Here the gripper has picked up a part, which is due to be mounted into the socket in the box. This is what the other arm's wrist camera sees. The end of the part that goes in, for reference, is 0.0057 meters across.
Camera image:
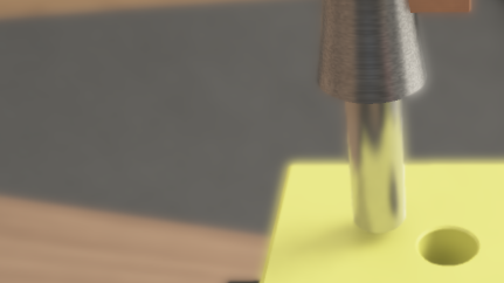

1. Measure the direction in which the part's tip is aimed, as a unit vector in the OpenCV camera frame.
[-0.01, 0.79, 0.61]

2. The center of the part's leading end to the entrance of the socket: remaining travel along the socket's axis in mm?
1.6 mm

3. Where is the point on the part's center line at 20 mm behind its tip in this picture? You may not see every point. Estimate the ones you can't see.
x=370, y=46

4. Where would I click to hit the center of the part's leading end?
x=379, y=217

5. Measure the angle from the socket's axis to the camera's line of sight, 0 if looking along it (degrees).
51 degrees

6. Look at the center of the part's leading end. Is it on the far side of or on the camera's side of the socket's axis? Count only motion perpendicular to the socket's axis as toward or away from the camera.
far side

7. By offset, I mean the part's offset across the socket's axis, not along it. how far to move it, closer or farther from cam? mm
closer, 3.0 mm

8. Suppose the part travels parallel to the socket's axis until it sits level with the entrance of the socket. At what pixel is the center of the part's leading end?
x=379, y=228

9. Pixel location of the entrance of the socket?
x=447, y=245

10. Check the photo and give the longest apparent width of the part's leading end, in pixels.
53 px

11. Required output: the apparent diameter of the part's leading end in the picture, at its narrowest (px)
32 px

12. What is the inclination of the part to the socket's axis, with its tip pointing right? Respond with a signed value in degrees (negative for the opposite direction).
0
